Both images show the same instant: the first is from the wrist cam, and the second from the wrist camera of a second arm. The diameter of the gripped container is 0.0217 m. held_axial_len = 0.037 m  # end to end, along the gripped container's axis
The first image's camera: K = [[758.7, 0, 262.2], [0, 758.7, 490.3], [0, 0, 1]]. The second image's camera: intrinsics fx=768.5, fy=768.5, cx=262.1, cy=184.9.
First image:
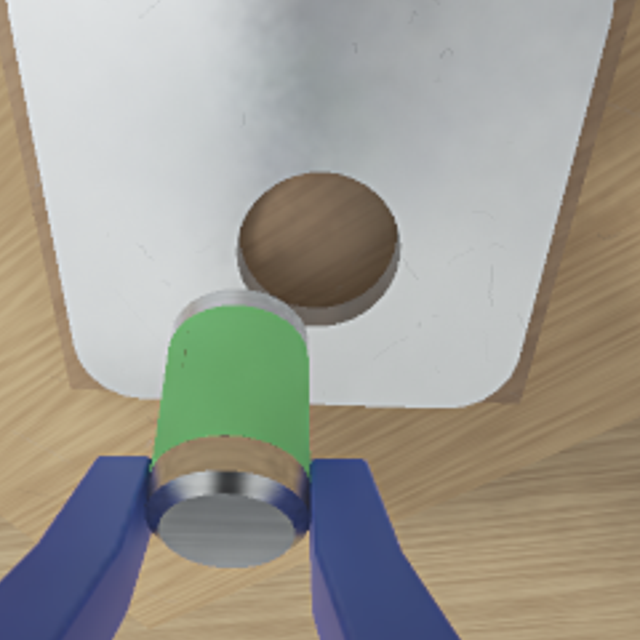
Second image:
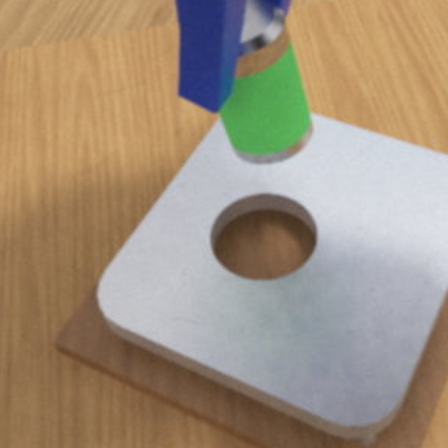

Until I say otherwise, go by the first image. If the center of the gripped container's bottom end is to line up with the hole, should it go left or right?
right
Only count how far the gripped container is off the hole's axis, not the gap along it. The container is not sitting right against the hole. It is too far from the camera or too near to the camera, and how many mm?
Too far from the camera, by 2.2 mm.
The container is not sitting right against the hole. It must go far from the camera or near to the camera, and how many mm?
Near to the camera, by 2.2 mm.
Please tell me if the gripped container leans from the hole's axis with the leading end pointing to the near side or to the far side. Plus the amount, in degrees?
11° to the near side
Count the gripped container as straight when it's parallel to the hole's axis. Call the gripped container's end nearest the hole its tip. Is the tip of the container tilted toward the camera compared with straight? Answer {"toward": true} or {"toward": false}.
{"toward": true}
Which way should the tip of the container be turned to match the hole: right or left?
Right
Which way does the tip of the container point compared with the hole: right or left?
Left
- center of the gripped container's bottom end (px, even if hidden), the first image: (240, 335)
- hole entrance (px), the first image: (317, 255)
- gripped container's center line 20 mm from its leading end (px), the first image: (233, 431)
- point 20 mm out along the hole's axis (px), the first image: (317, 311)
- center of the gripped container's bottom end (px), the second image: (273, 139)
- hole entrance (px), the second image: (263, 235)
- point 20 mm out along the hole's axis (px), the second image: (259, 188)
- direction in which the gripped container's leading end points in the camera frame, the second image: [0.24, 0.67, 0.70]
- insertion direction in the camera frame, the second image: [0.06, 0.64, 0.76]
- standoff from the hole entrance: 25.4 mm
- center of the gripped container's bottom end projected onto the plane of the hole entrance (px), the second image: (278, 201)
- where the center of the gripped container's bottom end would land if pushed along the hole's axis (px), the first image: (250, 261)
